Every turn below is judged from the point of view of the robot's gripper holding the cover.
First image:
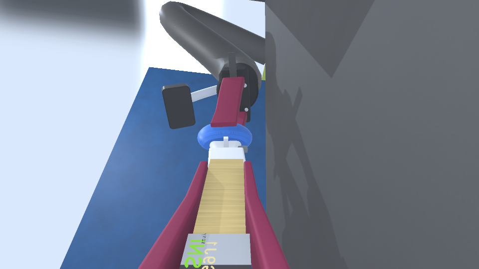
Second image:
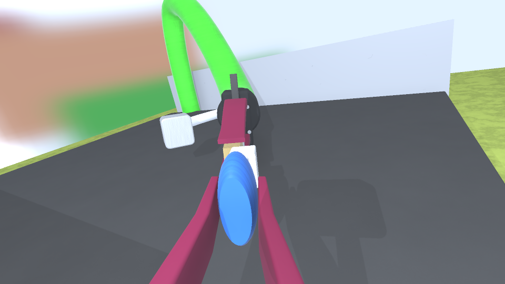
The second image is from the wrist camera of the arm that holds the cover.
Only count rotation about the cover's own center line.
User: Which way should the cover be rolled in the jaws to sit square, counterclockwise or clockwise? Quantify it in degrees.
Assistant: 5.9° clockwise
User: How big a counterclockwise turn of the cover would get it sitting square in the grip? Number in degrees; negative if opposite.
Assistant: -5.9
